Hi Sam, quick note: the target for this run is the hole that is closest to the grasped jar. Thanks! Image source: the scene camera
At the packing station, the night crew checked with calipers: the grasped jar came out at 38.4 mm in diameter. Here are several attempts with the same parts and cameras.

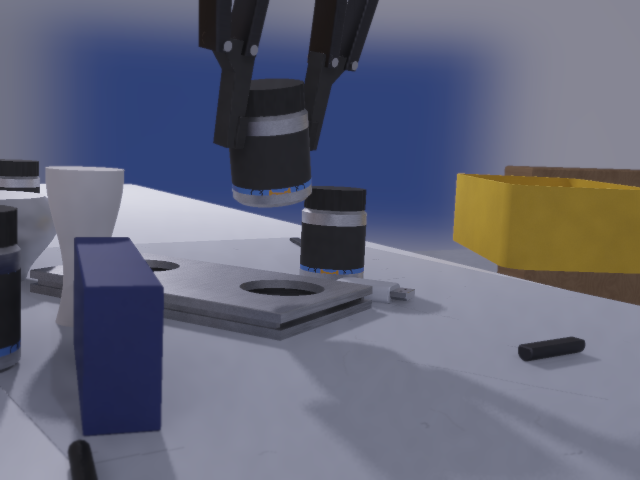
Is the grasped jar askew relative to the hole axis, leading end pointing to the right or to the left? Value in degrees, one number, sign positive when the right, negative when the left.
+6

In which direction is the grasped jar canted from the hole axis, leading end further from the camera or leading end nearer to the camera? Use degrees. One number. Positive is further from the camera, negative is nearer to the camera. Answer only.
+12

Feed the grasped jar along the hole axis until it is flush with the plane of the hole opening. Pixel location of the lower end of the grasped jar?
(269, 283)

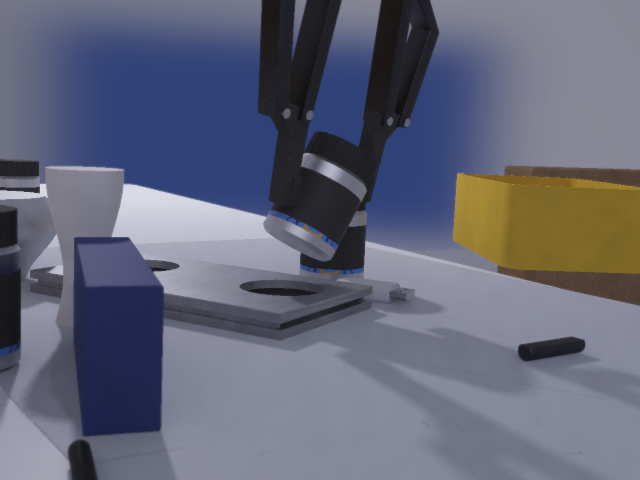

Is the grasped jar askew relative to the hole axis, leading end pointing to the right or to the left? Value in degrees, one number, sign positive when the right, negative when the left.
-25

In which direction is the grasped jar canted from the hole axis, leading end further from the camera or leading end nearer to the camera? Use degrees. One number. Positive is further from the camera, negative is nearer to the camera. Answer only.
-15

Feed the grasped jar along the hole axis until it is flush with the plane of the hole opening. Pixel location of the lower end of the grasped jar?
(293, 282)

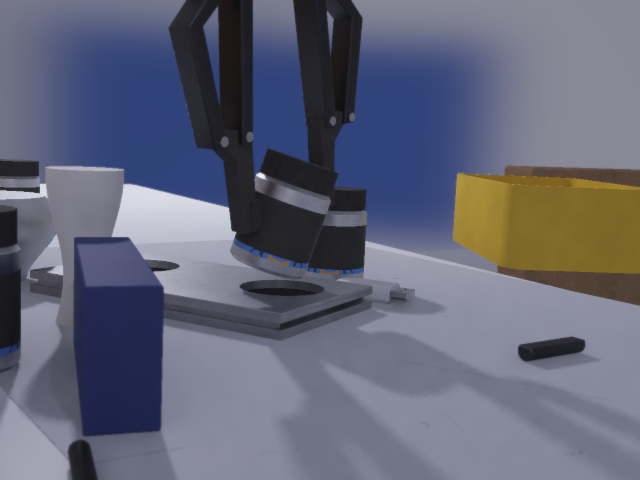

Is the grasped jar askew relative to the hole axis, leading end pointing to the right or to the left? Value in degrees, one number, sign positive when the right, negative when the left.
-17

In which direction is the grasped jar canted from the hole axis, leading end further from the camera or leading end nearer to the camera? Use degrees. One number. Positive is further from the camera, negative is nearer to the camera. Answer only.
0

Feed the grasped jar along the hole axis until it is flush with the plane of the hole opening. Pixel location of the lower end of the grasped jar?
(265, 283)

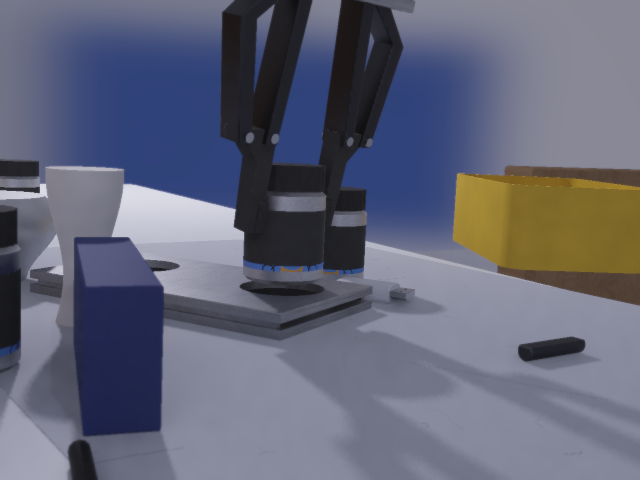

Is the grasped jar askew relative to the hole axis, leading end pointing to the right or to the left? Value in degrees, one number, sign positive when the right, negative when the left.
0

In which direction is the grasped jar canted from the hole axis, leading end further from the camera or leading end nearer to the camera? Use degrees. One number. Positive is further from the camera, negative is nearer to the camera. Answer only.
0

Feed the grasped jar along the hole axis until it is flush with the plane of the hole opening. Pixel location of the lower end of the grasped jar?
(282, 287)

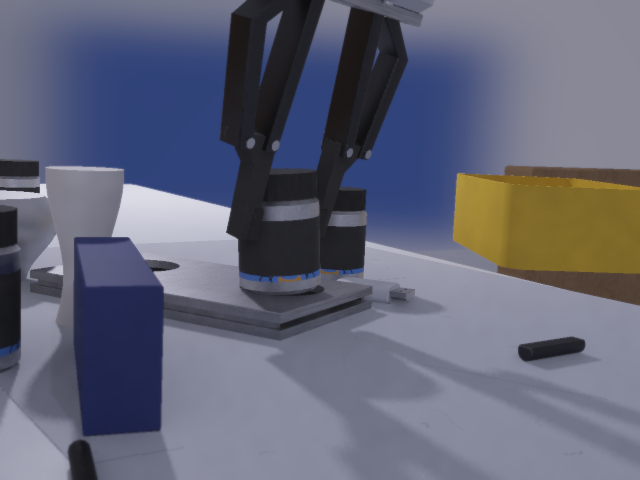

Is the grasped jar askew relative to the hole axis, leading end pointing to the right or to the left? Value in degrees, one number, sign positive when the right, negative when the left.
+4

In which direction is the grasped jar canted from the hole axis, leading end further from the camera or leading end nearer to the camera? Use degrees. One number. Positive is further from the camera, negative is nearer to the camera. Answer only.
+2

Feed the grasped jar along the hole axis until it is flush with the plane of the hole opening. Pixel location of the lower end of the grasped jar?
(279, 289)

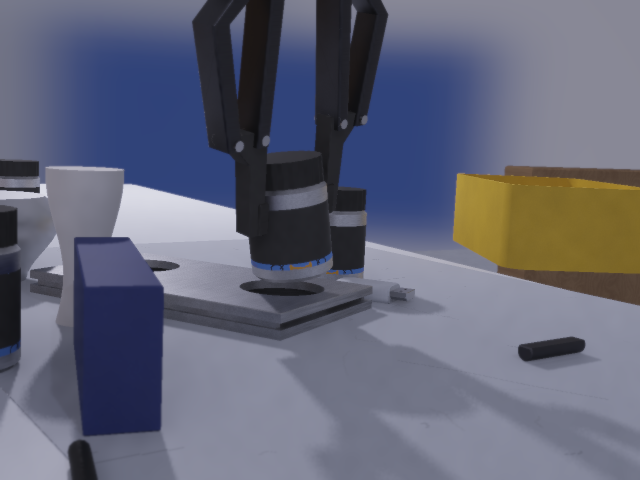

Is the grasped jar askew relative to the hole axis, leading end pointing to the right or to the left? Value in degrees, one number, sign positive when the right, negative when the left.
+7

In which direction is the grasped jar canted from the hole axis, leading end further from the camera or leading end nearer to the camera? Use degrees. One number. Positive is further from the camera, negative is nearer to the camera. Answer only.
+7

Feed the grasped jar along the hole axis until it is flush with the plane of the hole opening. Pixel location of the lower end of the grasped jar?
(292, 289)

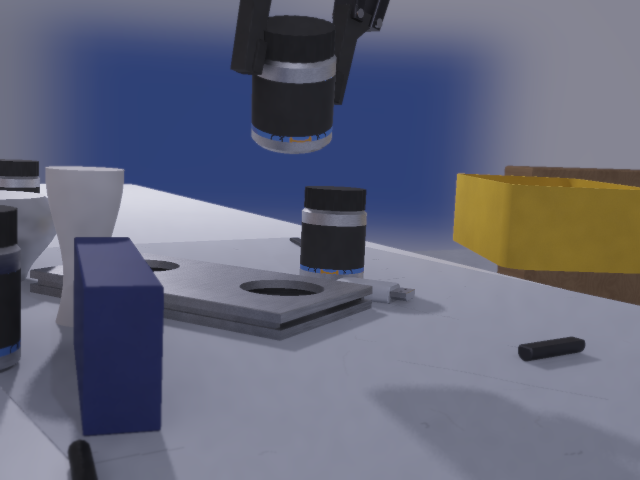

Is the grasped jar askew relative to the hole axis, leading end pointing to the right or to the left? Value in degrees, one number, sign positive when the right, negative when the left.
0

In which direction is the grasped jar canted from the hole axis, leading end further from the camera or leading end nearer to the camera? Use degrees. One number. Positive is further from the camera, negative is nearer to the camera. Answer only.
+22

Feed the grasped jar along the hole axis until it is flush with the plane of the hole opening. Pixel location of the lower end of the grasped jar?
(285, 285)

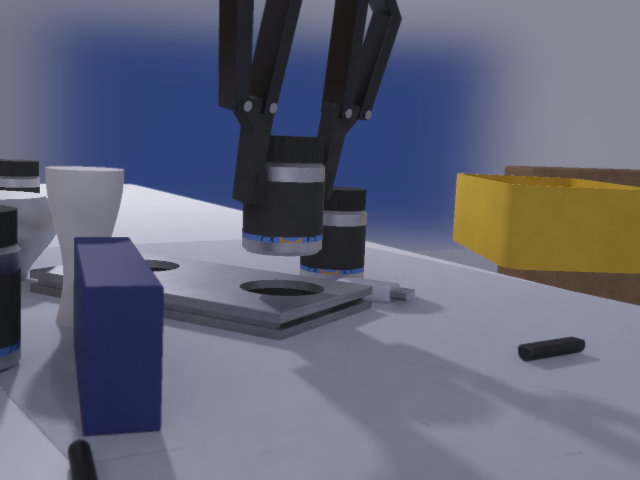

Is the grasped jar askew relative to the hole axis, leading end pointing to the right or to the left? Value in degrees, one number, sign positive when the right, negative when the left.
0

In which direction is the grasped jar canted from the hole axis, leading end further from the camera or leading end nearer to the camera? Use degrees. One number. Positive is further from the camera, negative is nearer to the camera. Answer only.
0

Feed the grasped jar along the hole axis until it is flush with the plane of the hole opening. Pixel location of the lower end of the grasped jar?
(280, 287)
